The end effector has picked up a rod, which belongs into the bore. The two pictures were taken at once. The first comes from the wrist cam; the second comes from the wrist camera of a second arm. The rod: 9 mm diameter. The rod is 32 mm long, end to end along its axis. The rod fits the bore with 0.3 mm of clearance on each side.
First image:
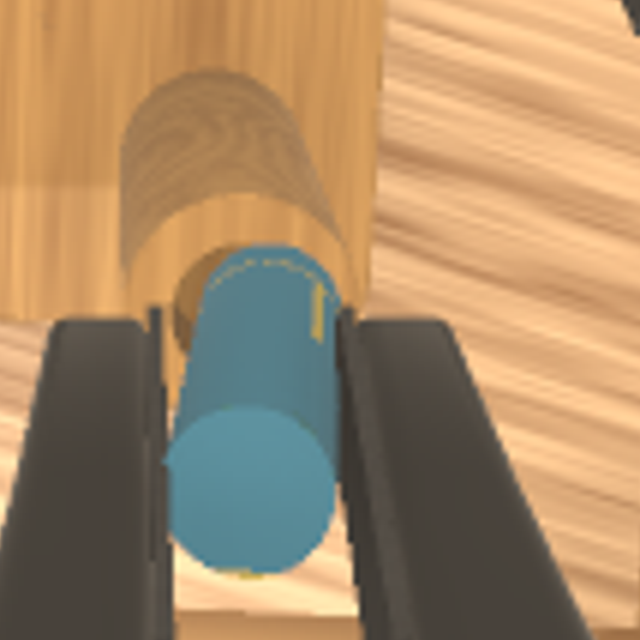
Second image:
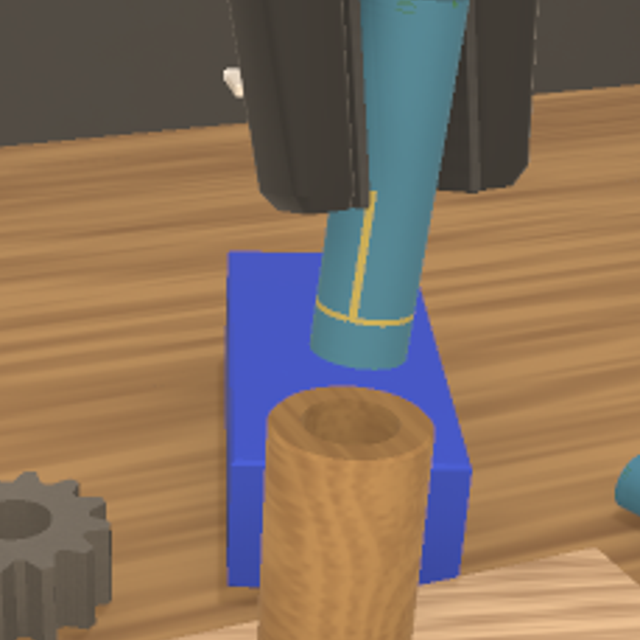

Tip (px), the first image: [271, 313]
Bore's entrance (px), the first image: [242, 315]
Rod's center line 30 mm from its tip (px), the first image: [248, 482]
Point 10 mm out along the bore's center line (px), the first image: [251, 358]
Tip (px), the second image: [357, 350]
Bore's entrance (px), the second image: [350, 421]
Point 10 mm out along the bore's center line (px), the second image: [358, 325]
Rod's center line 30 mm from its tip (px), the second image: [412, 9]
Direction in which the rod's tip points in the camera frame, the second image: [-0.11, 0.87, 0.47]
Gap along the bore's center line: 9 mm
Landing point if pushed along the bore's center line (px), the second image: [351, 435]
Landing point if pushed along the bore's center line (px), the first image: [262, 277]
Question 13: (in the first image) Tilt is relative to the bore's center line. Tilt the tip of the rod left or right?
Left
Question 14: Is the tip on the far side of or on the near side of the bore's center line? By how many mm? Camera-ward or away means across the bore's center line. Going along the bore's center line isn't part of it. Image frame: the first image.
Near side, 2 mm
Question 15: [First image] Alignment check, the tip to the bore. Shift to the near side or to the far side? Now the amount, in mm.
Far side, 2 mm
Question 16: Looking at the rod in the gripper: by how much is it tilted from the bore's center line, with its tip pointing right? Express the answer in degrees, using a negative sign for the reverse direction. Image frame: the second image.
-4
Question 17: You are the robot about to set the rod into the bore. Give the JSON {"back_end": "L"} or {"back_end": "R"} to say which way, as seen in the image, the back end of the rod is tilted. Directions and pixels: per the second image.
{"back_end": "R"}
